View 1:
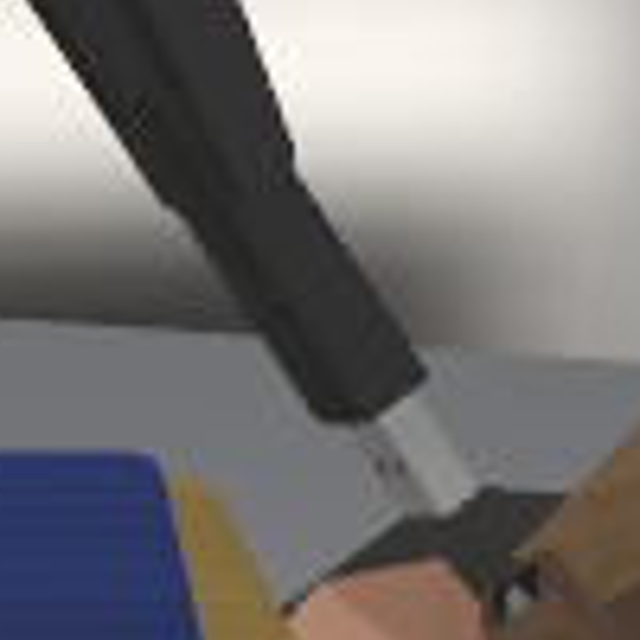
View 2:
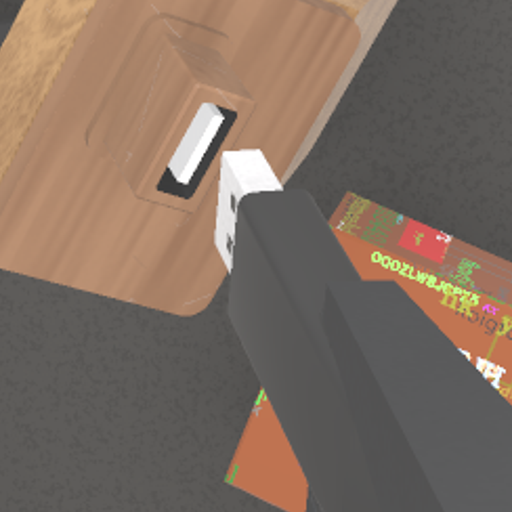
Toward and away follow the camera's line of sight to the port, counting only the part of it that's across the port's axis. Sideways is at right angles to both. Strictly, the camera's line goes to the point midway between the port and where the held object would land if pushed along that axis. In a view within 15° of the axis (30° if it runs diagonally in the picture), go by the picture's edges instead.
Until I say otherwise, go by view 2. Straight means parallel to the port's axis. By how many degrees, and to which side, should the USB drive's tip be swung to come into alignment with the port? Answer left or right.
3.0 degrees, left
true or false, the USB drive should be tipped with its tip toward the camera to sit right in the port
true
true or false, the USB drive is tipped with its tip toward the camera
false
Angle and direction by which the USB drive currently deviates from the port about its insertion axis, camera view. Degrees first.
24.2° counterclockwise
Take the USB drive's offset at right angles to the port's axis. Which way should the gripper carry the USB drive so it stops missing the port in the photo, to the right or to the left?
It should carry it to the left.
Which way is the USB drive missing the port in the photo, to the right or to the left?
It's missing it to the right.
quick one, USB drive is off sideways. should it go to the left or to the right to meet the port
to the left
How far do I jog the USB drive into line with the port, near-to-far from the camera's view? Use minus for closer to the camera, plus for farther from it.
+0.8 mm
